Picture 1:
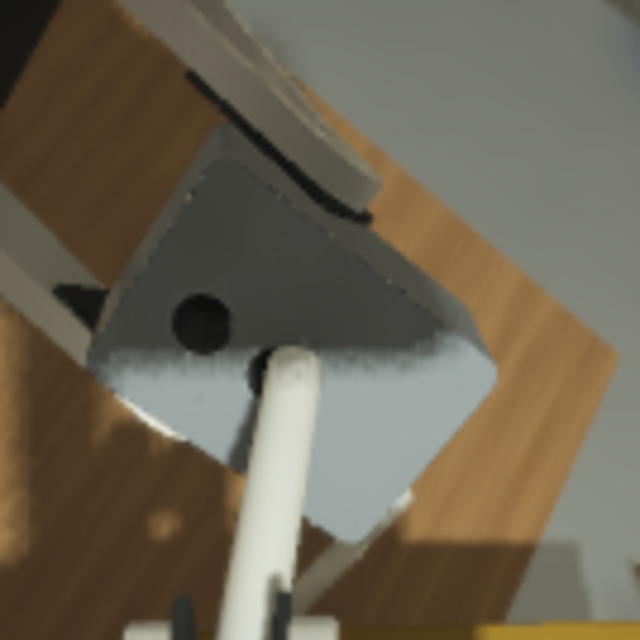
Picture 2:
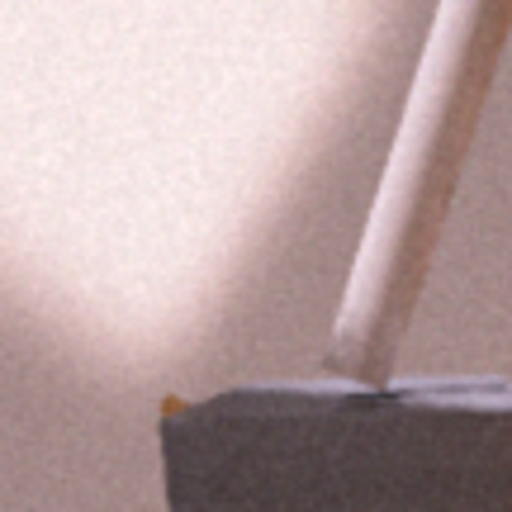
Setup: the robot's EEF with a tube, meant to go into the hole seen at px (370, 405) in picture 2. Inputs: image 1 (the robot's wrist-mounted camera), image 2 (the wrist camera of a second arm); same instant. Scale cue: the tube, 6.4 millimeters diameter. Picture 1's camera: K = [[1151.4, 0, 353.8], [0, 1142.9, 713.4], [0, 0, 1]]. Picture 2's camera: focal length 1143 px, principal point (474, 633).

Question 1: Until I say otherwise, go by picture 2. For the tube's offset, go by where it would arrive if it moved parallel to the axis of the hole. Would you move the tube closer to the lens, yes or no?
Yes

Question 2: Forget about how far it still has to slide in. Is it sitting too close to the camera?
No

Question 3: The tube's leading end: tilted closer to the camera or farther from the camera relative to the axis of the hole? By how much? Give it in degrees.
4° closer

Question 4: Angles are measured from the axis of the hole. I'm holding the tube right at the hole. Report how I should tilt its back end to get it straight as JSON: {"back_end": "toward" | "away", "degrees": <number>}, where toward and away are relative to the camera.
{"back_end": "toward", "degrees": 4}

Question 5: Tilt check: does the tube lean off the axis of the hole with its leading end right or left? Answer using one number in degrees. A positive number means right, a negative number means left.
-22

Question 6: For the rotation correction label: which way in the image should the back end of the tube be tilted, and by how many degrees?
Left, 22°
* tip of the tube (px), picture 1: (295, 369)
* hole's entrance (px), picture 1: (202, 325)
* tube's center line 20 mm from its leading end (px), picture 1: (273, 497)
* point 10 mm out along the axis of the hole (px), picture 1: (199, 355)
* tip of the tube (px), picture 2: (353, 380)
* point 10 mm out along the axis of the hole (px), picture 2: (363, 281)
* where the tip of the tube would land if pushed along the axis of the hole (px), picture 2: (354, 394)
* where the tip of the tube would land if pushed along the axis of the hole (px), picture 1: (294, 365)

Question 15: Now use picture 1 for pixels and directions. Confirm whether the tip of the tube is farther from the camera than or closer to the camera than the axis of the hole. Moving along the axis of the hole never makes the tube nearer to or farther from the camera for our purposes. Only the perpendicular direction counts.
farther

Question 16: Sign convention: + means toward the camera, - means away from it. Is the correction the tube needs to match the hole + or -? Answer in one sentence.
The correction is +.

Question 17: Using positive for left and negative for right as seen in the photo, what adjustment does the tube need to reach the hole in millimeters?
+10.4 mm

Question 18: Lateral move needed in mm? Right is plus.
-10.4 mm
